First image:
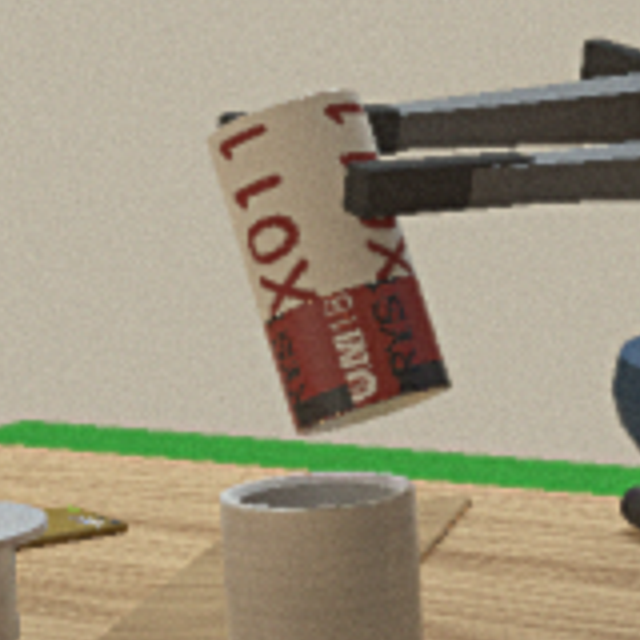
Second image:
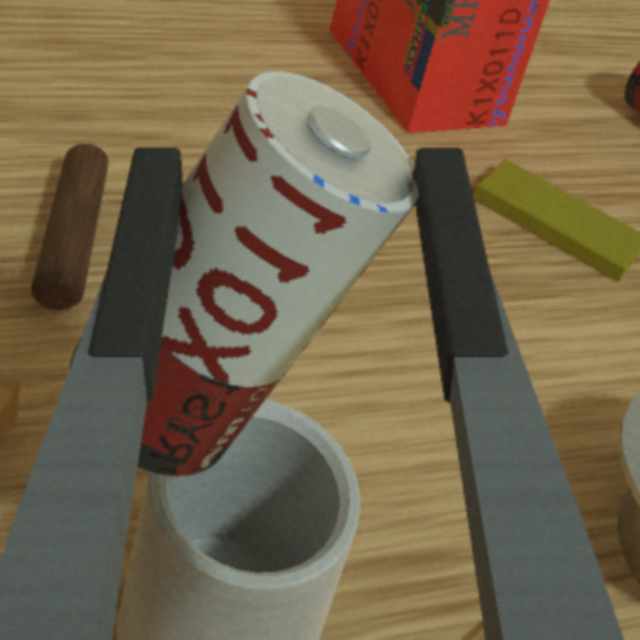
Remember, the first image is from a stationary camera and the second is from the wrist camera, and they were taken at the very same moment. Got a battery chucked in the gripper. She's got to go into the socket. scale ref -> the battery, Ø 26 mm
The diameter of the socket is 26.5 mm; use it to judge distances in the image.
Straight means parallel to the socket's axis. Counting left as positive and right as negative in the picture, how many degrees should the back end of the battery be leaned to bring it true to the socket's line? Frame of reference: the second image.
19°
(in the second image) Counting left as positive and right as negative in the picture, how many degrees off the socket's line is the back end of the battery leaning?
-19°
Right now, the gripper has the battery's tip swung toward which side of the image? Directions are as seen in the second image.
Left
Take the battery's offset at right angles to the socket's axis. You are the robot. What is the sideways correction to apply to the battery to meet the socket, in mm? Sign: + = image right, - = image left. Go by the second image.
+17.7 mm
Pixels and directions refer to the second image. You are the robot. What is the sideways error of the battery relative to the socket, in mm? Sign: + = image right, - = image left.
-17.7 mm
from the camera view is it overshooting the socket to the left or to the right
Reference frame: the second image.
to the left
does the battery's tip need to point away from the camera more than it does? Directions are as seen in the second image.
yes
